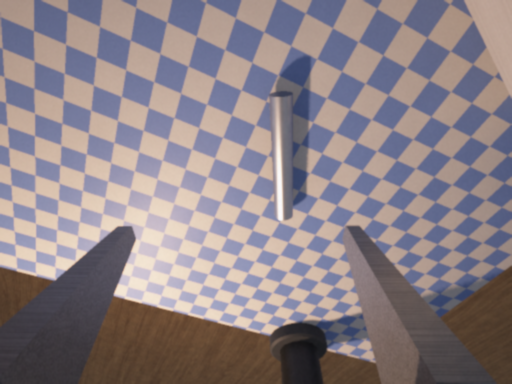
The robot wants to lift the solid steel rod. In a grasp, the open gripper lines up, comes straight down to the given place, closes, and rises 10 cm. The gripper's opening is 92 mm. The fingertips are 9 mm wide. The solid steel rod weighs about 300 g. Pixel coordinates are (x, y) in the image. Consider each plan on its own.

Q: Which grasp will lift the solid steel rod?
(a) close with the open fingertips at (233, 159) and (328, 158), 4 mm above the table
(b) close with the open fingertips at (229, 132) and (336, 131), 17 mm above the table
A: (a)

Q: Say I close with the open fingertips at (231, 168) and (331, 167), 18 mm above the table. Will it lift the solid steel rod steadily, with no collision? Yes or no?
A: No

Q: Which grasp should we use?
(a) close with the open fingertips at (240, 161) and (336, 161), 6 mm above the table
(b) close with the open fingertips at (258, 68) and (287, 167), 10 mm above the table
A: (a)

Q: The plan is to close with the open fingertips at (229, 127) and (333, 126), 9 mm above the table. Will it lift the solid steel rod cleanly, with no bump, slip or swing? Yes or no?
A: Yes

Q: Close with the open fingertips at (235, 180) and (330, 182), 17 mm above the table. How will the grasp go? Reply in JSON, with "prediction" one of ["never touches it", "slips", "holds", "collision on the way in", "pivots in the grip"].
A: {"prediction": "slips"}

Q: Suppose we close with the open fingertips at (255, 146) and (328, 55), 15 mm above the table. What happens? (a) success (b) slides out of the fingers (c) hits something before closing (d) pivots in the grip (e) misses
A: b

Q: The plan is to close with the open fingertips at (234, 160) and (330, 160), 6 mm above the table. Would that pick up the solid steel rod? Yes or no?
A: Yes

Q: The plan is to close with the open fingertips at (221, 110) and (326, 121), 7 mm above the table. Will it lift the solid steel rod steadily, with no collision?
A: No.

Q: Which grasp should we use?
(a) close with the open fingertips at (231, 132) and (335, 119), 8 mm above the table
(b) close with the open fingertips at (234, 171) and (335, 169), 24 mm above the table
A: (a)

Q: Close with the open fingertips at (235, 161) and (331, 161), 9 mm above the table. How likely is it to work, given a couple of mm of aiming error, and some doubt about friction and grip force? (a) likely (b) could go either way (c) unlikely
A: a
